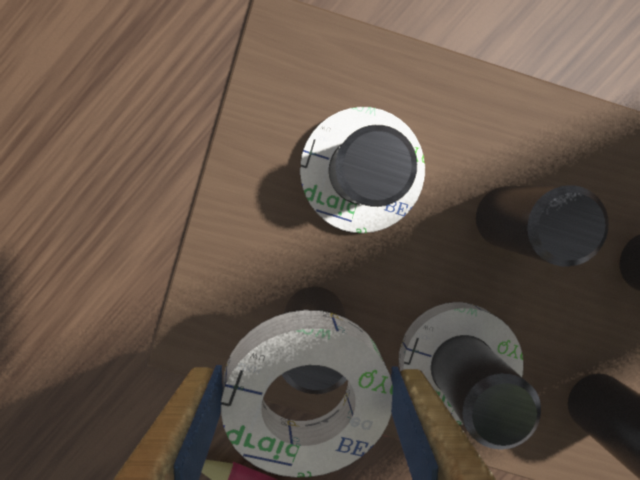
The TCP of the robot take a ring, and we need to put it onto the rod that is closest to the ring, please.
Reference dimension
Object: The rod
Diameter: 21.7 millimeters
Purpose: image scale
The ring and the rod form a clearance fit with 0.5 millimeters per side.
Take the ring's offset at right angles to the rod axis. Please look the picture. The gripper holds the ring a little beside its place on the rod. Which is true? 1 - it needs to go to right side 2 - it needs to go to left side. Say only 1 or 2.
1
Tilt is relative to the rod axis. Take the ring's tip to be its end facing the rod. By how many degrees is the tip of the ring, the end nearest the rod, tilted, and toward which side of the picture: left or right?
7° to the left
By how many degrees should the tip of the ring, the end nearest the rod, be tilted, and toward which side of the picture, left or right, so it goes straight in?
7° to the right
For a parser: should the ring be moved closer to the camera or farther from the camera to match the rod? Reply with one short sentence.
It should be moved closer to the camera.
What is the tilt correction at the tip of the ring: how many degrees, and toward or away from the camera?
13° away from the camera
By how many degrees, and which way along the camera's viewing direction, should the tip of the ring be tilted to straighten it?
13° away from the camera
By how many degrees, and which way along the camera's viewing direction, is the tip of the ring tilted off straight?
13° toward the camera
